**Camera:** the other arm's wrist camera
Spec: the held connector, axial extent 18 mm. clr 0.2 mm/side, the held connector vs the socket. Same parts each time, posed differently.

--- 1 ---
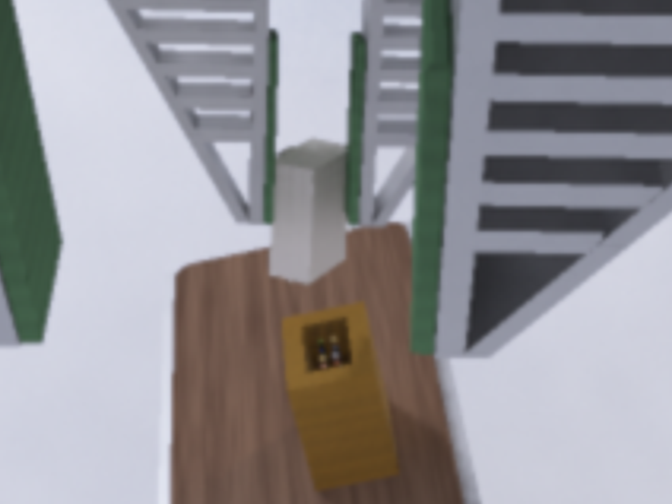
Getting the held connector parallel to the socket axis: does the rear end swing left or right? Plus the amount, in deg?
16° left
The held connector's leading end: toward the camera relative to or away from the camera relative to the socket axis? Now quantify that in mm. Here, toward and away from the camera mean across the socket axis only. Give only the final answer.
1.7 mm away
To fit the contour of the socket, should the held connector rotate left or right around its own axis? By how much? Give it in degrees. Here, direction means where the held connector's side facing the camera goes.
31° right
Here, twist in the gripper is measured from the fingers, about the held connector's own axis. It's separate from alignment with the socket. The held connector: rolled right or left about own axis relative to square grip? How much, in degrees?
31° left
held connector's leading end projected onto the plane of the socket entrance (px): (325, 337)
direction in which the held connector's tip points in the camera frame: [-0.04, 0.94, 0.33]

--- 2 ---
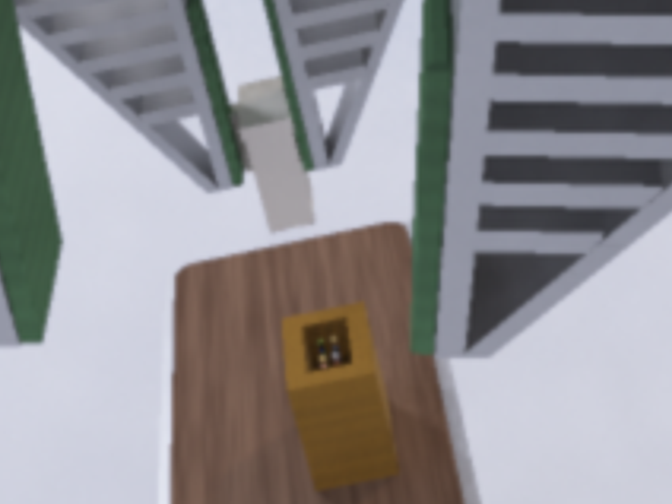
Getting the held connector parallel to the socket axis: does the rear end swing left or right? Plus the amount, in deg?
0°
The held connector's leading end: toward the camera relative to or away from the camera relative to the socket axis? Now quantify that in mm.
0.0 mm
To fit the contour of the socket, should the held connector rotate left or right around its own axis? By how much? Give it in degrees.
0°
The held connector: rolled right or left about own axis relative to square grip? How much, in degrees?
0°
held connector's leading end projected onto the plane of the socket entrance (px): (326, 344)
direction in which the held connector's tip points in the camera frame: [0.21, 0.83, 0.51]

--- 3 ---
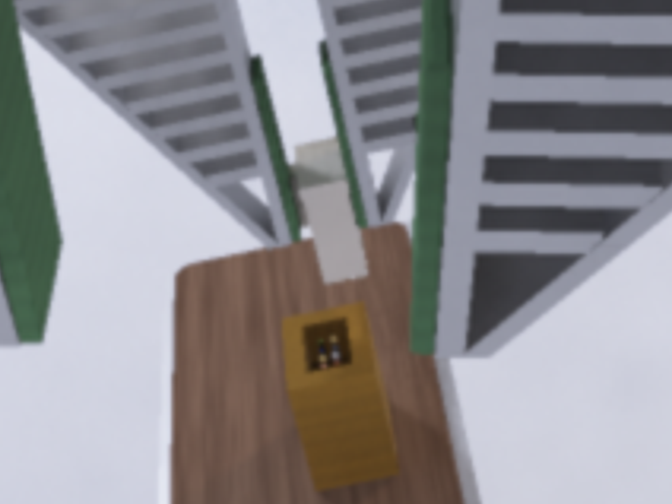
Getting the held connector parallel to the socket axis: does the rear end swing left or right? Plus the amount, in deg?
0°
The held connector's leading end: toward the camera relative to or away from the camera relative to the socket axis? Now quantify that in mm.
8.0 mm away
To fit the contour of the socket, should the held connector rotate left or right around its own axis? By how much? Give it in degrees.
0°
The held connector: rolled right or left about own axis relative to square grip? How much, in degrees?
0°
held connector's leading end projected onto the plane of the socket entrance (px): (354, 304)
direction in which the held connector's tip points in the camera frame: [0.21, 0.83, 0.51]
